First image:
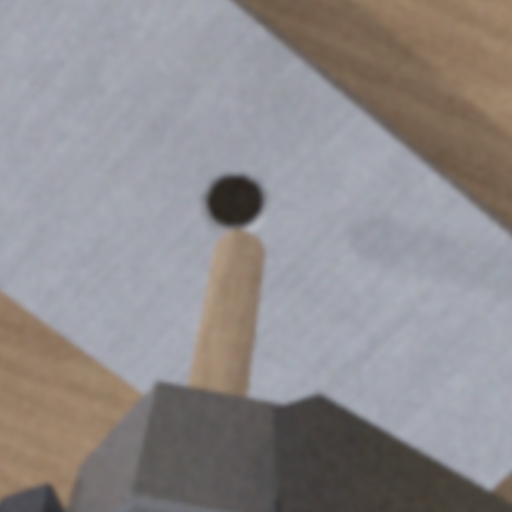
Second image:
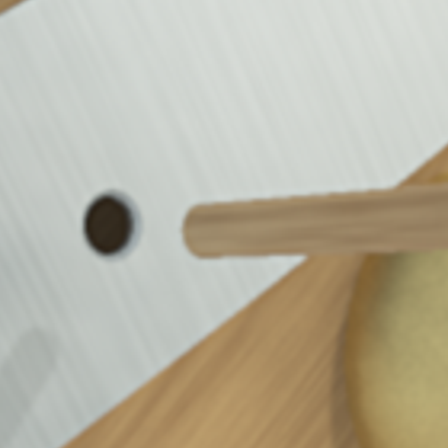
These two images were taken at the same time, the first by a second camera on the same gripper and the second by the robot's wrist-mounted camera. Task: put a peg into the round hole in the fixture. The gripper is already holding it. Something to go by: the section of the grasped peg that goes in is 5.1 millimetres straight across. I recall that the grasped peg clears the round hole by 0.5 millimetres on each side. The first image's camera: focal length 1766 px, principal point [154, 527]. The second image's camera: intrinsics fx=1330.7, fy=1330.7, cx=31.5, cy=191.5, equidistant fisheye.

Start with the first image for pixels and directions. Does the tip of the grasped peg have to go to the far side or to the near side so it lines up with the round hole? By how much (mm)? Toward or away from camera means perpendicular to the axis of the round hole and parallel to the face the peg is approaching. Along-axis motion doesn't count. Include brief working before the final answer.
The first image: tip at [239, 254], round hole at [235, 204]
The second image: tip at [202, 231], round hole at [112, 225]
Let g be the gap along the axis, d the offset away from the first image's camera, and s the offset to the right in the first image
s ≈ 0.2 mm
In the first image it looks 4.8 mm out along the axis: 0.4 g + 0.92 d = 4.8
In the second image it looks 8.3 mm out along the axis: 0.54 g - 0.81 d - 0.23 s = 8.3
Solving: g = 14.1 mm, d = -0.9 mm
Answer: far side, 0.9 mm
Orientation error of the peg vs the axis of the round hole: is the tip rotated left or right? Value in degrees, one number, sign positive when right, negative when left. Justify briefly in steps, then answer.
Tip at [239, 254]
30 mm back along its center line: [219, 383]
If it were straight, that would be at [246, 406]
The difference has a component of 26.2 px left
At about 11.89 px/mm, that's 26.2 / 11.89 = 2.2 mm
Its back end leans asin(2.2 / 30) = 4° that way, so its tip points right
Answer: +4
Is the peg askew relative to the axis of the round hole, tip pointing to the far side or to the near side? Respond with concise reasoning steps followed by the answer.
If it were straight, the peg would be seen about 25° from end-on
It's seen about 21° from end-on
Its back end leans 25 - 21 = 4° to the near side, so its tip points to the far side
Answer: far side
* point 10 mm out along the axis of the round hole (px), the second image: [169, 226]
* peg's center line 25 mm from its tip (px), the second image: [414, 218]
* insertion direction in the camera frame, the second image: [-0.49, 0.01, 0.87]
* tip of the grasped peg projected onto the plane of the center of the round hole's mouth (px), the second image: [118, 229]
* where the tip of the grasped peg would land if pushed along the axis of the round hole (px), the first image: [236, 197]
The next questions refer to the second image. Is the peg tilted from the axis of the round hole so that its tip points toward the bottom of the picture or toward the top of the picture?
down
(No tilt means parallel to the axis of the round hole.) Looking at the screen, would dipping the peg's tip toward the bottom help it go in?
No
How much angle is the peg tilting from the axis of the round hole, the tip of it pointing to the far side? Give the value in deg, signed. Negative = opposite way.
-5
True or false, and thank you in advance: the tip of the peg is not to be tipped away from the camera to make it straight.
False
